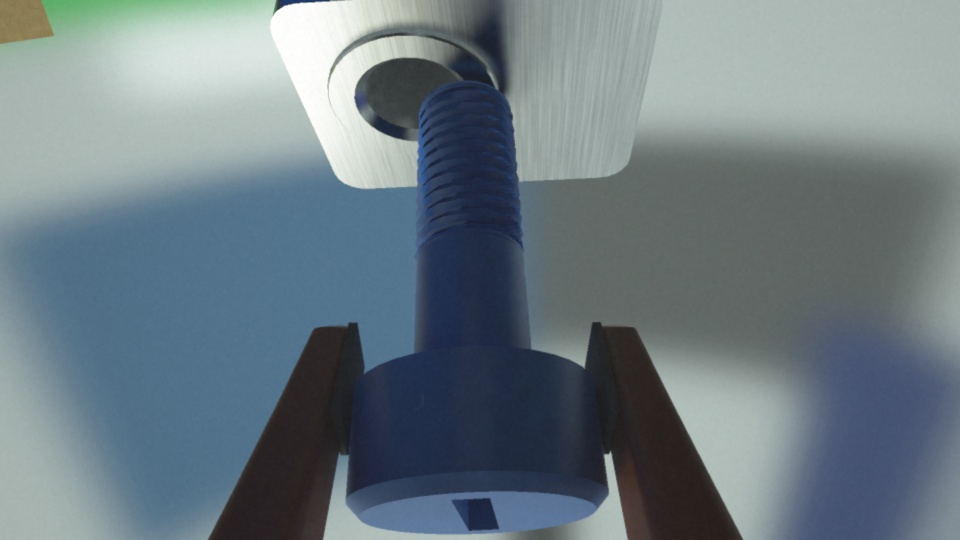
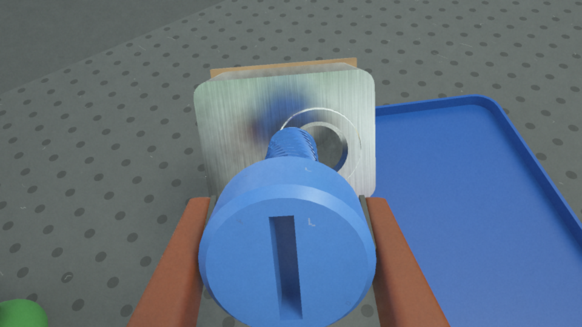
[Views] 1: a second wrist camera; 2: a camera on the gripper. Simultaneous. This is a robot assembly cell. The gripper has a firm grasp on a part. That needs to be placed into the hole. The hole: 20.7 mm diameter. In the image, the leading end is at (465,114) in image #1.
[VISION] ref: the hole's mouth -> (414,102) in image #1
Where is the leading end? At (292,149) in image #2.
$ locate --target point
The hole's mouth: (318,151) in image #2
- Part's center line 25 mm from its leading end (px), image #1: (468,210)
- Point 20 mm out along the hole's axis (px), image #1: (409,180)
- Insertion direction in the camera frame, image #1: [-0.01, -0.88, 0.47]
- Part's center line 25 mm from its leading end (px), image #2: (291,172)
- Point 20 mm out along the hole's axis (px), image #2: (322,166)
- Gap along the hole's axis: 1.9 mm
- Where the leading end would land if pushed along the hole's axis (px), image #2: (292,148)
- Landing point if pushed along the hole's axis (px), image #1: (465,107)
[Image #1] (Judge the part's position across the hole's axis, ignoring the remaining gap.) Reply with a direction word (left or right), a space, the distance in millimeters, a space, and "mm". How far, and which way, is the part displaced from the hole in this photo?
right 10.8 mm
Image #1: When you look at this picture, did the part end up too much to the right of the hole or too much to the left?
right
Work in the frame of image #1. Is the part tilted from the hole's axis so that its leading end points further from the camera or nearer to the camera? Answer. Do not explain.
Further
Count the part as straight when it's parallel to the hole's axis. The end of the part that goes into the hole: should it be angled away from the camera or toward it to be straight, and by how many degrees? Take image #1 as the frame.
Toward the camera, 3°
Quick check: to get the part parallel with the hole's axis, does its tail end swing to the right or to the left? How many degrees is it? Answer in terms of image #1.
Left, 1°
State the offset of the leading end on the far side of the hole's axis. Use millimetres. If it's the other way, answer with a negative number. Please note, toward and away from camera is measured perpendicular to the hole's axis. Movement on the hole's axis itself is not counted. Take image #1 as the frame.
0.5
